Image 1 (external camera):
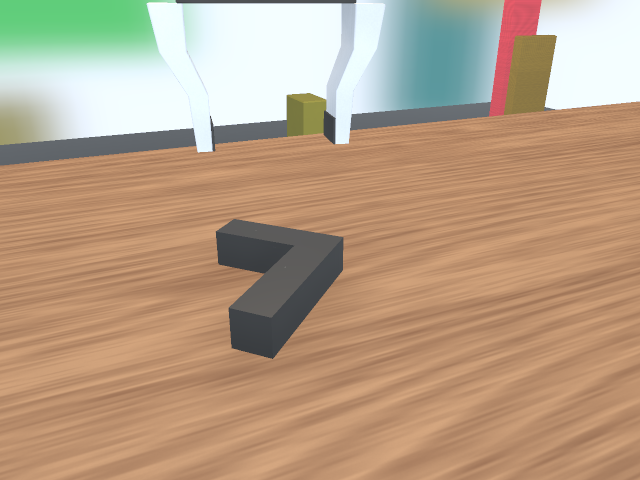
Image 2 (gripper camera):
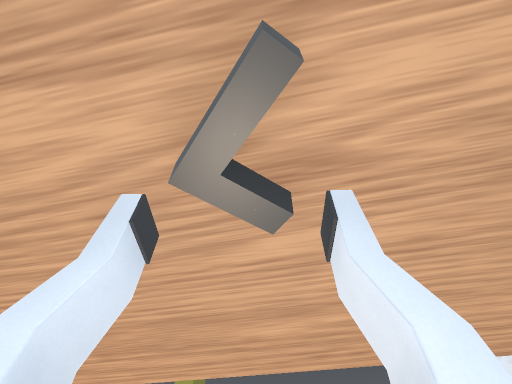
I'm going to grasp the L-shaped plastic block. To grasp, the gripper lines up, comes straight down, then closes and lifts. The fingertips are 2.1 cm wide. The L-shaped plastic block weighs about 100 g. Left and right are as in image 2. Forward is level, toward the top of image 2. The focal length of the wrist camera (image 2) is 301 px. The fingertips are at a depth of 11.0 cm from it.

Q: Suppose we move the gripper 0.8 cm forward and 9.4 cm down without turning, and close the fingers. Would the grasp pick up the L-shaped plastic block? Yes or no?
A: Yes

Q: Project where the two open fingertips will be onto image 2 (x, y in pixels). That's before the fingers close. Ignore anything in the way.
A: (194, 98) and (299, 95)

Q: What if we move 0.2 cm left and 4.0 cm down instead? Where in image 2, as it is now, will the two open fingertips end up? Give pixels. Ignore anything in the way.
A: (172, 157) and (304, 154)

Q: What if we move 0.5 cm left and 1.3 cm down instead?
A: (150, 193) and (305, 190)

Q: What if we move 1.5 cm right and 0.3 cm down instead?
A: (196, 210) and (363, 207)

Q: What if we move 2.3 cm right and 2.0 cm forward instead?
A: (209, 171) and (402, 167)

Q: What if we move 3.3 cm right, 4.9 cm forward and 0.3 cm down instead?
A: (239, 78) and (471, 71)

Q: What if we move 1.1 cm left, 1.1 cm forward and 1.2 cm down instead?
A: (125, 172) and (290, 169)

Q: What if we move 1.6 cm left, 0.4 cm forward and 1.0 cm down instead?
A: (117, 190) and (279, 186)
